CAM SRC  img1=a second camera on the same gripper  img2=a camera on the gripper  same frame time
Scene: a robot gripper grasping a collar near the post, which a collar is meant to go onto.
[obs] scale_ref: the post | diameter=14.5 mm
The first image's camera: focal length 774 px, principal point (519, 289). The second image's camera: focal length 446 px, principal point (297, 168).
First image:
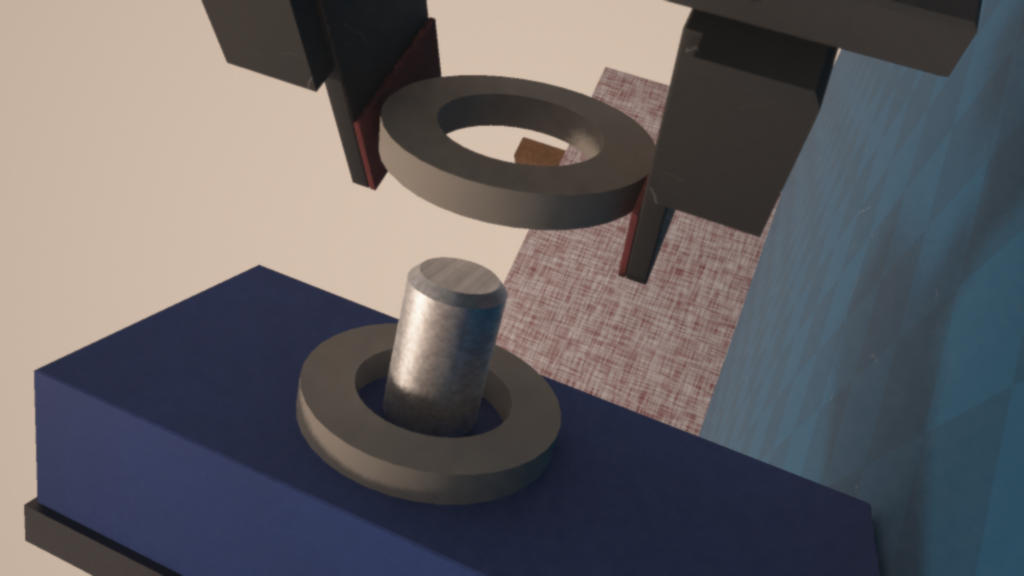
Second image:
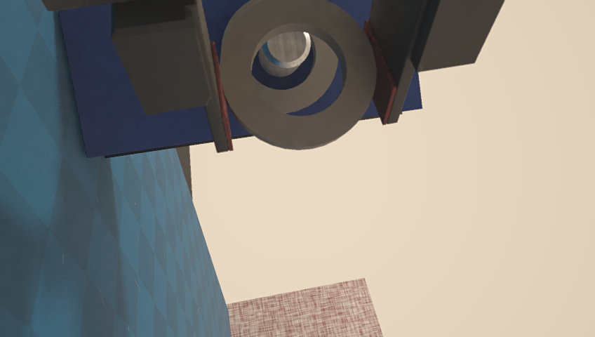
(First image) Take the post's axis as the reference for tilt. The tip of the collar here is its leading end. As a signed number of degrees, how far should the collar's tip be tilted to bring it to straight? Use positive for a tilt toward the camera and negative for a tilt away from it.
+10°
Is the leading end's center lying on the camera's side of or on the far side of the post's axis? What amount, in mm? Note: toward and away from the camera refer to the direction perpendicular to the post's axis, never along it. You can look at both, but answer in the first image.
far side, 10.8 mm
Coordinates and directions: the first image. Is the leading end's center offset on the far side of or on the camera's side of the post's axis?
far side
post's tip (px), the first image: (460, 274)
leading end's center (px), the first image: (515, 160)
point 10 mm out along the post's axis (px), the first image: (475, 209)
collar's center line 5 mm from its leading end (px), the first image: (520, 128)
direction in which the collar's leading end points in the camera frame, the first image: [-0.15, 0.81, 0.57]
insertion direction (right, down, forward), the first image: [-0.23, 0.88, 0.41]
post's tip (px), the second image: (286, 42)
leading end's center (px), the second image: (297, 75)
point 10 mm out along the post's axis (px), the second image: (290, 34)
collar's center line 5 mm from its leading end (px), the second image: (299, 69)
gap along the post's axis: 15.0 mm
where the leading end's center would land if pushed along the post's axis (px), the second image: (290, 82)
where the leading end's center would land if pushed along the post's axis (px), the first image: (493, 253)
